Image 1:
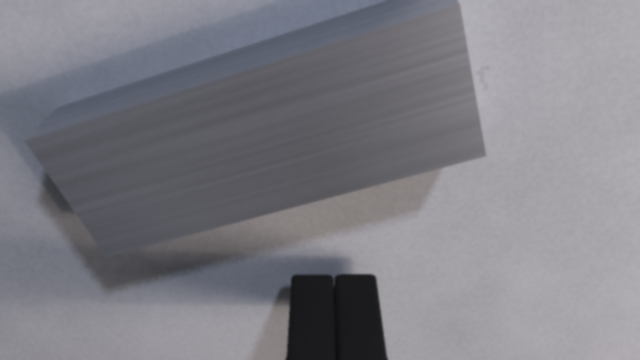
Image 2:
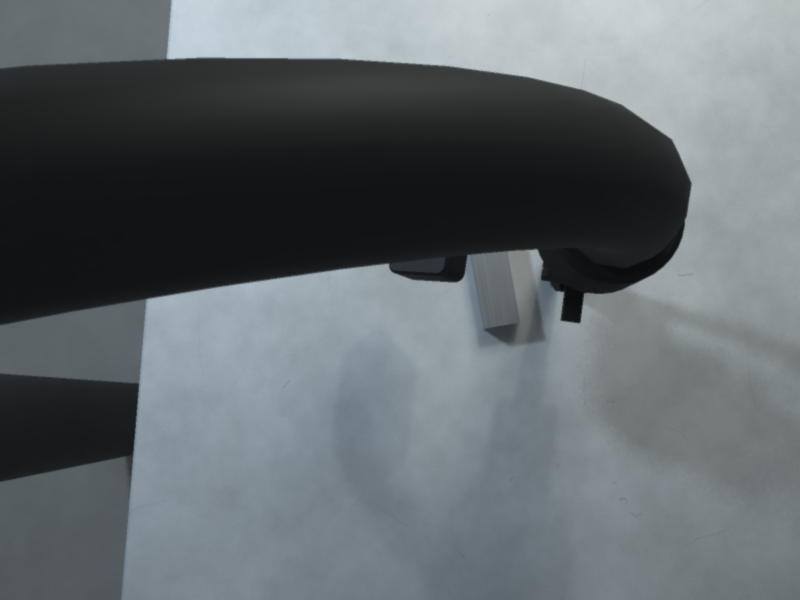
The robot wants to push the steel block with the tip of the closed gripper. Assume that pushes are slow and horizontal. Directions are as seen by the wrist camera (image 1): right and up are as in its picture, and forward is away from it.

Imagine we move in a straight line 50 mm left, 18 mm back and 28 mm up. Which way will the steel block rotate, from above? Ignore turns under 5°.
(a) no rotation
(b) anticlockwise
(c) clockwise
c

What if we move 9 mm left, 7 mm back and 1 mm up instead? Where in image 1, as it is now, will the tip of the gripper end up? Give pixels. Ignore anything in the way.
(284, 298)

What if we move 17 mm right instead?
(420, 297)
